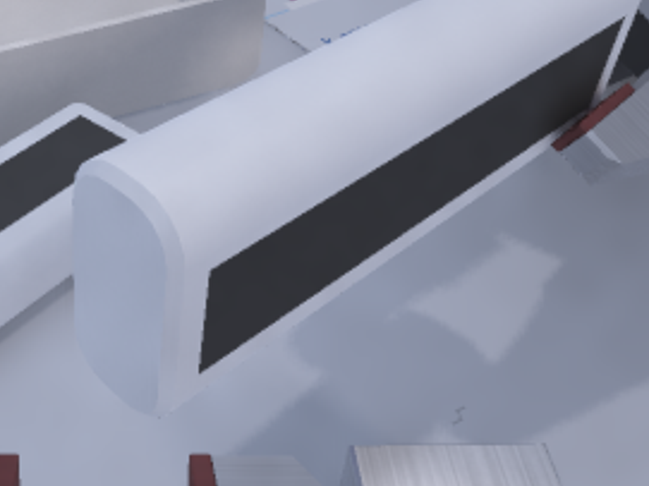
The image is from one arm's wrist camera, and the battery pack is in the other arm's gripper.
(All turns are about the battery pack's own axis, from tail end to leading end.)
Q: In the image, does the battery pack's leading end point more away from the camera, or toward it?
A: toward
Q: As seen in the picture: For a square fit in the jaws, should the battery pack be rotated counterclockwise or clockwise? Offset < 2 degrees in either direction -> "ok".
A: clockwise
